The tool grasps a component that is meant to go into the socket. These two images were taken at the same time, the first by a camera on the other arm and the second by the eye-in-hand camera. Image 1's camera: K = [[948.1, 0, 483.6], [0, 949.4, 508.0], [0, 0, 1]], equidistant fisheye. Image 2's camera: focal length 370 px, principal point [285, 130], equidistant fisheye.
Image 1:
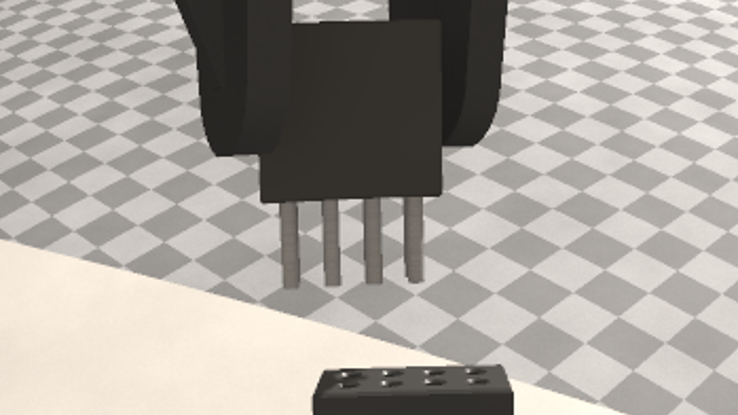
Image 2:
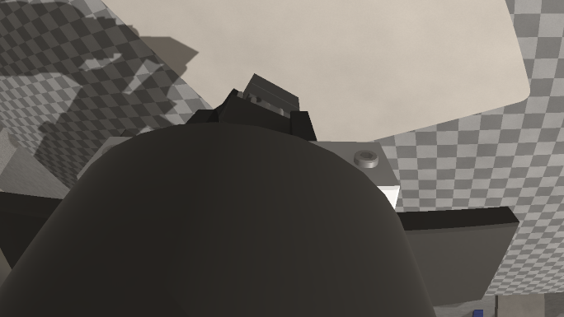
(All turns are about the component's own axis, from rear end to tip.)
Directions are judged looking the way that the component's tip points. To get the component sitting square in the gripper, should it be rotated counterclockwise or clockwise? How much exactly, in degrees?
24° counterclockwise
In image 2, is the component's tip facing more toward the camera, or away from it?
Away
